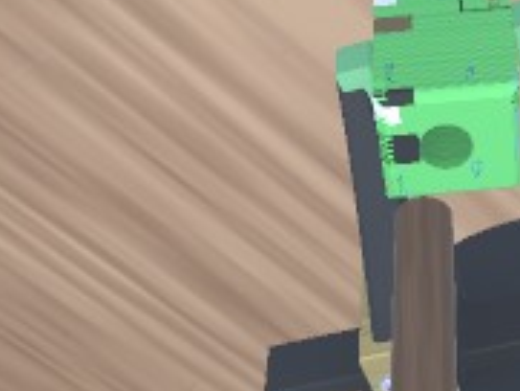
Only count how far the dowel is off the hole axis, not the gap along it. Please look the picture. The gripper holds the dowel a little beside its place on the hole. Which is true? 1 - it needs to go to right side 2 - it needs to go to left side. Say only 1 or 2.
1
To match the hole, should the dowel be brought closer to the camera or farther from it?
Farther
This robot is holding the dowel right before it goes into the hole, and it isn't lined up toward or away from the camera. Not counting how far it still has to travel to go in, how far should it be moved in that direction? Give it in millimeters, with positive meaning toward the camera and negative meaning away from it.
-4.1 mm
